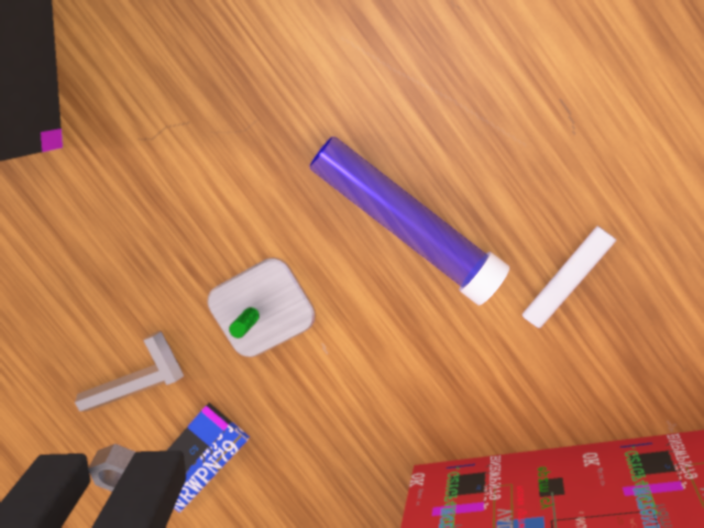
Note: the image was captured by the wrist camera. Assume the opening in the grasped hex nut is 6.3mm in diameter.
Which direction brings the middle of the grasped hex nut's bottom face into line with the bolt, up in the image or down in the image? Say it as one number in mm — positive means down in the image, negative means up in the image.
1.9
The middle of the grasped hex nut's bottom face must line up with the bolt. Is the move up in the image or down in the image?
down
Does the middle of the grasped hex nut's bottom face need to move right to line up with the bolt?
no
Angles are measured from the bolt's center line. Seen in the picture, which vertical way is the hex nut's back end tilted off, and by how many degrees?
Down, 21°
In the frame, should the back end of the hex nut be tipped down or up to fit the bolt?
up
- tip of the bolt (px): (237, 330)
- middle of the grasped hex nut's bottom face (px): (122, 459)
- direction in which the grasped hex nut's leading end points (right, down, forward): [0.14, -0.61, 0.78]
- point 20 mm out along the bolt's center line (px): (213, 354)
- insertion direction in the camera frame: [0.19, -0.27, 0.94]
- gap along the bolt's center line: 80.7 mm
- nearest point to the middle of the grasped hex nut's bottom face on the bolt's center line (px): (108, 464)
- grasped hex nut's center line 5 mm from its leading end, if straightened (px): (110, 471)
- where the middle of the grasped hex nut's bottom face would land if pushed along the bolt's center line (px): (246, 325)
